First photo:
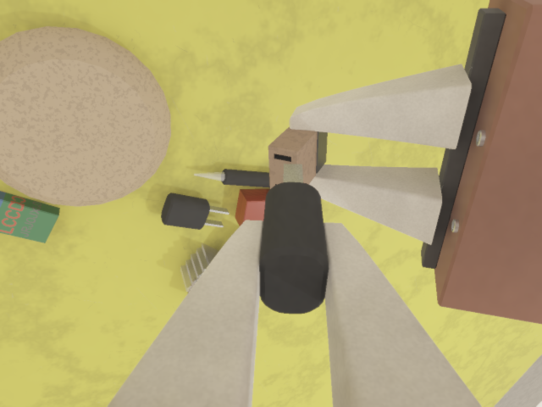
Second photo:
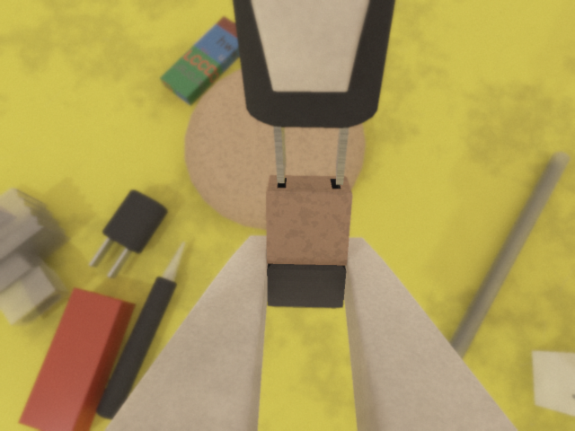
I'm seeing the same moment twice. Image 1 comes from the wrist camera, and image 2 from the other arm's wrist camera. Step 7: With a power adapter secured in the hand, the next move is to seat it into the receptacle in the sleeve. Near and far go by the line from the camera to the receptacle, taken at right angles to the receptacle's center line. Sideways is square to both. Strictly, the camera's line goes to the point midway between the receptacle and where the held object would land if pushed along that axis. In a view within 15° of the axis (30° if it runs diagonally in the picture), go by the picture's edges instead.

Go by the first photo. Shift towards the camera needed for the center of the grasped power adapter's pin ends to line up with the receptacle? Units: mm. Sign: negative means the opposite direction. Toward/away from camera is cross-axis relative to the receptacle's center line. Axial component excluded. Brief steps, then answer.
The first photo: leading end at [292, 181], receptacle at [283, 173]
The second photo: leading end at [310, 175], receptacle at [308, 183]
Let g be the gap along the axis, d the offset away from the first photo's camera, and s the offset to the right in the first photo
s ≈ 4.3 mm
In the first photo it looks -0.2 mm out along the axis: 0.62 g + 0.78 d - 0.02 s = -0.2
In the second photo it looks 1.8 mm out along the axis: 0.94 g + 0.19 d - 0.29 s = 1.8
Solving: g = 3.9 mm, d = -3.2 mm
So: -3.2
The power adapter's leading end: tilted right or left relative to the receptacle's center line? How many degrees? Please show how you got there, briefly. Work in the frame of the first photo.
Leading end at [292, 181]
30 mm back along its center line: [292, 237]
If it were straight, that would be at [251, 229]
The difference has a component of 35.7 px right
At about 3.44 px/mm, that's 35.7 / 3.44 = 10.4 mm
Its tail end leans asin(10.4 / 30) = 20° that way, so its leading end points left
So: left, 20°
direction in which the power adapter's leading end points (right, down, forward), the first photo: [0.04, -0.59, 0.81]
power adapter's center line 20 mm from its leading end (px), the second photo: [311, 95]
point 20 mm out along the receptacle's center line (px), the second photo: [311, 96]
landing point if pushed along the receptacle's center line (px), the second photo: [309, 191]
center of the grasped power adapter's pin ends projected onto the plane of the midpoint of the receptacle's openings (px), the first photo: [296, 175]
